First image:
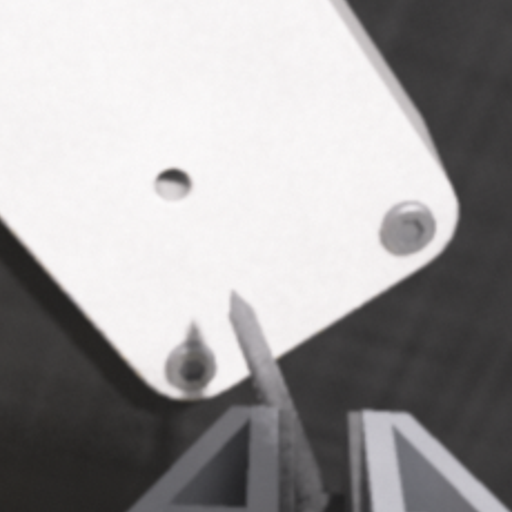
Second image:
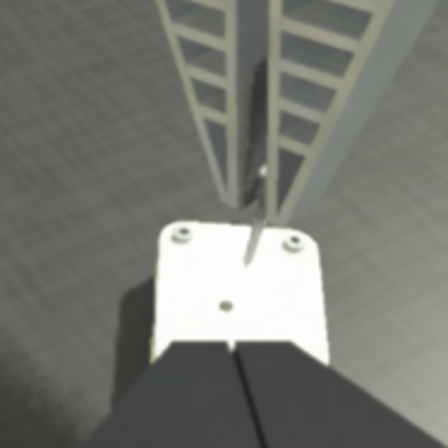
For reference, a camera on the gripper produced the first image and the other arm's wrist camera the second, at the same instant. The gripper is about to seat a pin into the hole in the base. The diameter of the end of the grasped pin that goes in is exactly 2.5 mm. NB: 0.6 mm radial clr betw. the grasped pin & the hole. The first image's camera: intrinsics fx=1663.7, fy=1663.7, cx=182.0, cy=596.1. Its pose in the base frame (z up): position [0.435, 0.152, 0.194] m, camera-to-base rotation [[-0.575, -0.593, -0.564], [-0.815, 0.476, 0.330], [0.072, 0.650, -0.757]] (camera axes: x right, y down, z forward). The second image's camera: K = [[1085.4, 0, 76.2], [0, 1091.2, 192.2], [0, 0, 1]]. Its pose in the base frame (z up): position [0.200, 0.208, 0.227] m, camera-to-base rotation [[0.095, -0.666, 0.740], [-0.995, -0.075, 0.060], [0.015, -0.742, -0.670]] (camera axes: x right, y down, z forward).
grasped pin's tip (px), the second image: (244, 269)
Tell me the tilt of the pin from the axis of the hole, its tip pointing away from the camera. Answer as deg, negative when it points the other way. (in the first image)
-7
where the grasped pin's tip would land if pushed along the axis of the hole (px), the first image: (216, 205)
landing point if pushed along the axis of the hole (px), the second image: (236, 320)
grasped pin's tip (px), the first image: (232, 290)
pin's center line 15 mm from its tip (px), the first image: (273, 394)
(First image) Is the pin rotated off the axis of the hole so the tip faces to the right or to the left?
left
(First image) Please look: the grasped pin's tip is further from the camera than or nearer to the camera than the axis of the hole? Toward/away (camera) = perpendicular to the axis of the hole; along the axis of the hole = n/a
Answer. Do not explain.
further
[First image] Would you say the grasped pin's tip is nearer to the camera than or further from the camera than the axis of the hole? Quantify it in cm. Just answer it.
0.3 cm further
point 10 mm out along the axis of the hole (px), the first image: (180, 237)
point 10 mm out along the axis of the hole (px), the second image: (230, 274)
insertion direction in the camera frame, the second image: [-0.01, 0.74, 0.67]
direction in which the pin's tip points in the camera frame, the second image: [-0.05, 0.62, 0.79]
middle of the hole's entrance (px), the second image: (225, 305)
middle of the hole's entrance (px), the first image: (172, 187)
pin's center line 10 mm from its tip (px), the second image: (253, 241)
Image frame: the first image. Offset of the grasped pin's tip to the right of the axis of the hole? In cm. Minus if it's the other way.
0.4
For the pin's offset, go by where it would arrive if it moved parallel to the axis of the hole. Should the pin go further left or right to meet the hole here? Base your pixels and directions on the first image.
left
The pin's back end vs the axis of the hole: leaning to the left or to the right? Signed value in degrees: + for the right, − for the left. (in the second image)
4
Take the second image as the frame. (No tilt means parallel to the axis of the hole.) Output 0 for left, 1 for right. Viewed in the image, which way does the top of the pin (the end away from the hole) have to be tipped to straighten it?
0
